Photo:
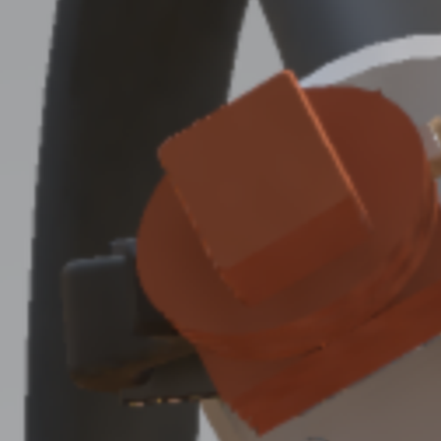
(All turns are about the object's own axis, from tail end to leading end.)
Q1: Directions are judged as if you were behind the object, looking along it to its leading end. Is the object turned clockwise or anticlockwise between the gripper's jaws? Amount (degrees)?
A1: clockwise, 26°
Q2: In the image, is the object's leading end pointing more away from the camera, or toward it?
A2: toward
